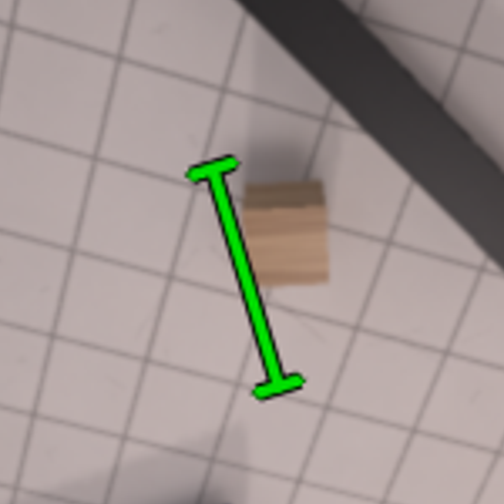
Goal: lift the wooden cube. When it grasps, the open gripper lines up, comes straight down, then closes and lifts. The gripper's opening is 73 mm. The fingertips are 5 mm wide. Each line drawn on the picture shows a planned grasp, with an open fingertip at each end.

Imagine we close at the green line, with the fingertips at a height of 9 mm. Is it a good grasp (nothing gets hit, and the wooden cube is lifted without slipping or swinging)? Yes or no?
No
